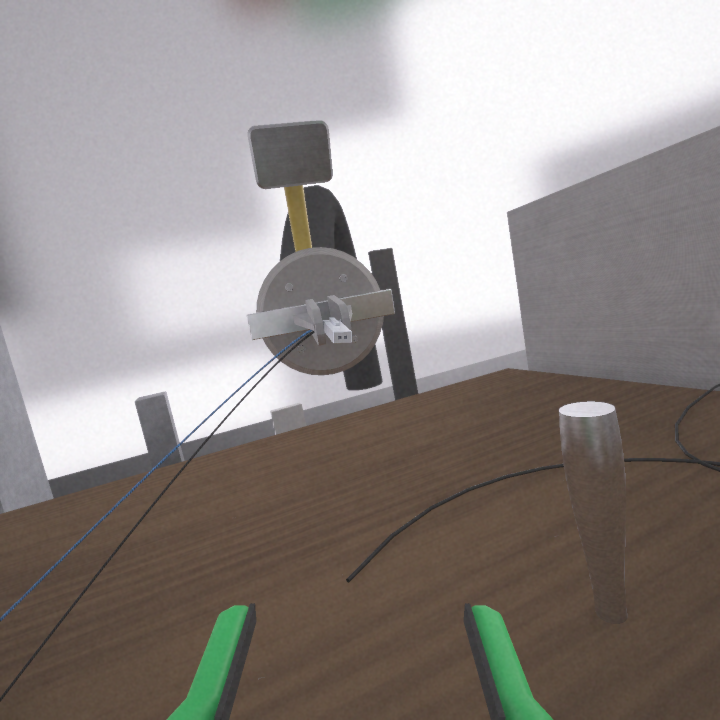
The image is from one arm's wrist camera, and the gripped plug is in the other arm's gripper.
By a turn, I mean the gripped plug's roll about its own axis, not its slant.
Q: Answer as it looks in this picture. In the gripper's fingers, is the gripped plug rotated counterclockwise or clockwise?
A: clockwise
